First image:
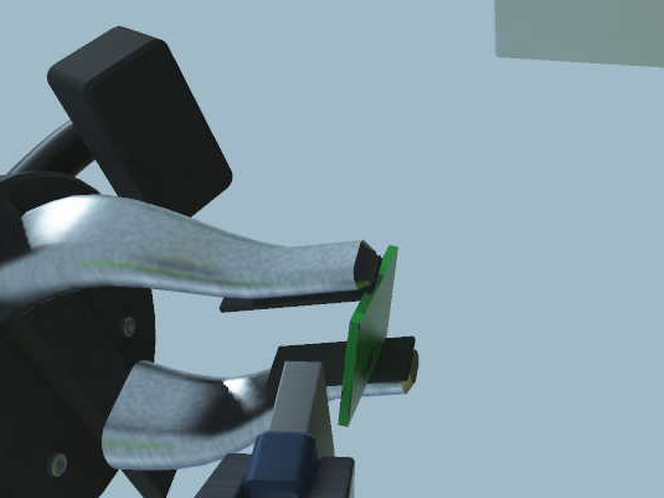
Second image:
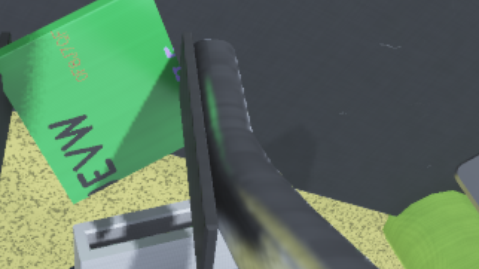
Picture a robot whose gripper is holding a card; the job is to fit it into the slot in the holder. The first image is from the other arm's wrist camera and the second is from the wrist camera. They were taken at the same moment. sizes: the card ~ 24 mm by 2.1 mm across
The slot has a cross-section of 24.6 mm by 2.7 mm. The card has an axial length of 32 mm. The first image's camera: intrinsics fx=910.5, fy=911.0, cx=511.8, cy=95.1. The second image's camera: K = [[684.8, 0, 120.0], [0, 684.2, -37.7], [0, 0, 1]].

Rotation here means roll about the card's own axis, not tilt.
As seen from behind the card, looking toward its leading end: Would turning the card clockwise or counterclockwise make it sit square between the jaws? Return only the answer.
Clockwise

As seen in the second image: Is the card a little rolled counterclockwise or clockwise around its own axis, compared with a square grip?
Counterclockwise

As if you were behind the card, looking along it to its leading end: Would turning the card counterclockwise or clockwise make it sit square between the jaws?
Clockwise

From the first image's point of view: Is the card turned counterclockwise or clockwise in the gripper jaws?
Clockwise
